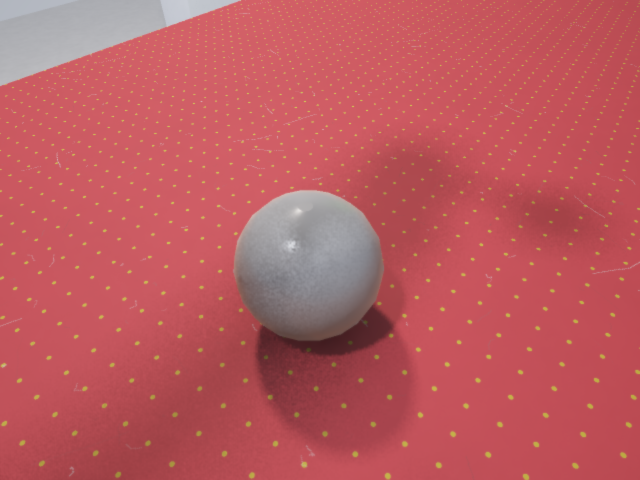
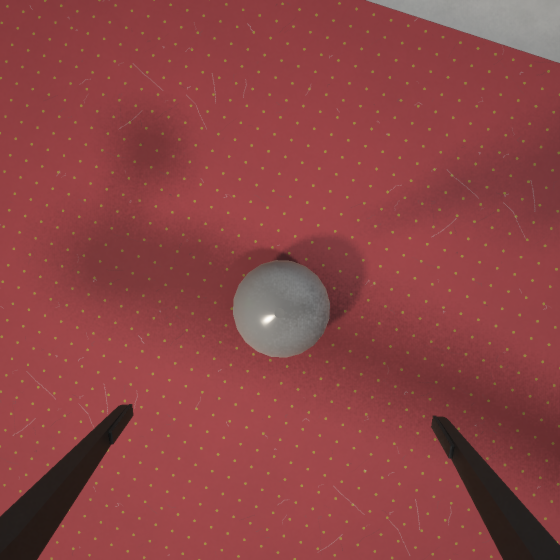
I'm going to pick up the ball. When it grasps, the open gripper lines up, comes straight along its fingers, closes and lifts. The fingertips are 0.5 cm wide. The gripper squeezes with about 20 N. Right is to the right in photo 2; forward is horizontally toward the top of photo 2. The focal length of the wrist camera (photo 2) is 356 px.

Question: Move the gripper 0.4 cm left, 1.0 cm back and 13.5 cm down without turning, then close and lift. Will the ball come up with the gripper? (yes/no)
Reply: no

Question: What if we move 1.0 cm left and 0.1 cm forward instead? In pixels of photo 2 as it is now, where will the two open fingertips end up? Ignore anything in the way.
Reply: (105, 406) and (401, 417)

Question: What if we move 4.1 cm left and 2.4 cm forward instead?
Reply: (20, 339) and (311, 348)

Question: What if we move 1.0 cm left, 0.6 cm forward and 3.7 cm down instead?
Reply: (149, 365) and (377, 372)

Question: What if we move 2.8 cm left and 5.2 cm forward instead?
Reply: (54, 261) and (348, 268)

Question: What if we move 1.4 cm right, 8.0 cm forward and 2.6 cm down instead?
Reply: (194, 197) and (442, 202)
